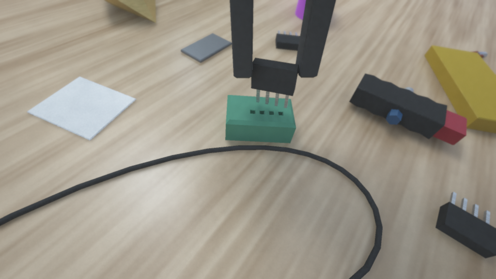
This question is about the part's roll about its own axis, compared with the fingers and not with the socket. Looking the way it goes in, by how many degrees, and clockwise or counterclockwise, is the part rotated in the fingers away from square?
It's rotated 18° clockwise away from square.

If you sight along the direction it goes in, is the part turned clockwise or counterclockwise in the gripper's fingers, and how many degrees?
Clockwise, 18 degrees

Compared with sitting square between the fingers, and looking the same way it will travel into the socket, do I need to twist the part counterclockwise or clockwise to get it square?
counterclockwise

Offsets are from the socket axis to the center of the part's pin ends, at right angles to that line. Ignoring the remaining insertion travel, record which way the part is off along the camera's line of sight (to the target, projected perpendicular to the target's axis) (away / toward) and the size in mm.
Away, 3.6 mm

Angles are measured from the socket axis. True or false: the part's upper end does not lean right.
true

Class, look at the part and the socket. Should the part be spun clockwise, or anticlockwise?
anticlockwise

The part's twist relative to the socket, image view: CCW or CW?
CW

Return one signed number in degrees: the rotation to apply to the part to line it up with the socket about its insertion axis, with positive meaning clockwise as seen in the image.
-18

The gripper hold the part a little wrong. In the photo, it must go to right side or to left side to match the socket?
Left side

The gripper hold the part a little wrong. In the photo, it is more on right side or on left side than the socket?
Right side
